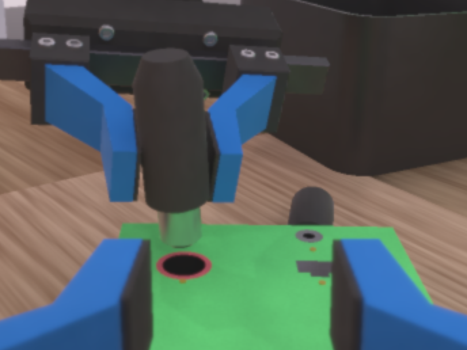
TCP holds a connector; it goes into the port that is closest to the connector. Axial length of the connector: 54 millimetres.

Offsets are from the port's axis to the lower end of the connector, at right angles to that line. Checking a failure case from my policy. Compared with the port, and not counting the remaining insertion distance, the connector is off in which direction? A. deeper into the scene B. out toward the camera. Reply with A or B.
A

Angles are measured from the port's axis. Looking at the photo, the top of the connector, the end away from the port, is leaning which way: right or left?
left

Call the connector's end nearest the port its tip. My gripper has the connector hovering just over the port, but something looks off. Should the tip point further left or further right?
Further left.

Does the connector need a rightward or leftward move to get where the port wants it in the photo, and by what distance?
Rightward, 1 mm

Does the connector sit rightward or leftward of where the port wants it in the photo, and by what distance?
Leftward, 1 mm

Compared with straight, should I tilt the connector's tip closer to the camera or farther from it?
Closer to the camera.

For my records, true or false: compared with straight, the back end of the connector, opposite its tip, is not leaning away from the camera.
True

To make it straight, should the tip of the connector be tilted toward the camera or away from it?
The tip should be tilted 5° toward the camera.
